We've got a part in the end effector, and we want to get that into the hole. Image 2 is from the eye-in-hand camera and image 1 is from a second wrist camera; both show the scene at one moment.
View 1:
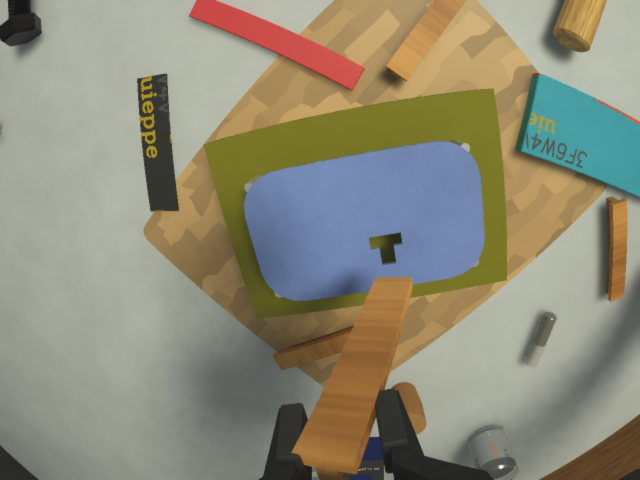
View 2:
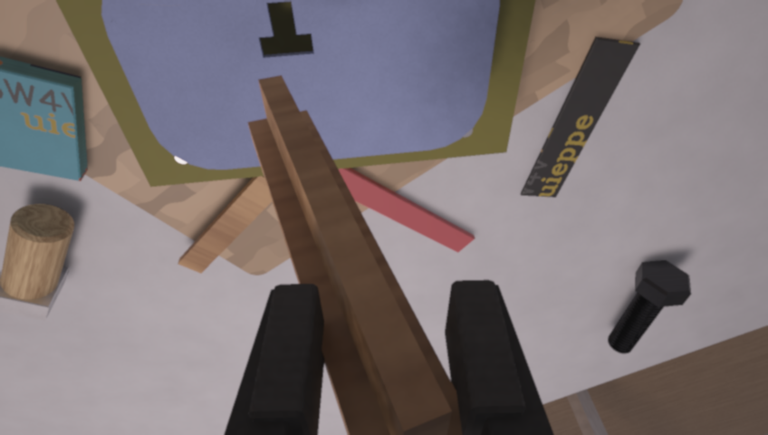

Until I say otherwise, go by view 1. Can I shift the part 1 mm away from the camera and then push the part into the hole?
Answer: Not yet. Tilt the part's rear end 14.9 deg right, pivoting on its tip. Then make that move, and slide it straight in.
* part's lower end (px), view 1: (395, 293)
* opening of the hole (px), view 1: (387, 249)
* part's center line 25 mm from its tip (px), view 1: (382, 331)
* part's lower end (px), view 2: (275, 105)
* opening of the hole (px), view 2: (283, 30)
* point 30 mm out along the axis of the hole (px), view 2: (278, 74)
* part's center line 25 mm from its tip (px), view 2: (301, 165)
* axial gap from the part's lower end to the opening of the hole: 45 mm
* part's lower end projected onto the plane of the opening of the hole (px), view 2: (284, 32)
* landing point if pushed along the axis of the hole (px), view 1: (387, 248)
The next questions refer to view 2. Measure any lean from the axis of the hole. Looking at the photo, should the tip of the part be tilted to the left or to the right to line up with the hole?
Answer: To the right.
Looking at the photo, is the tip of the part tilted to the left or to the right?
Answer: To the left.
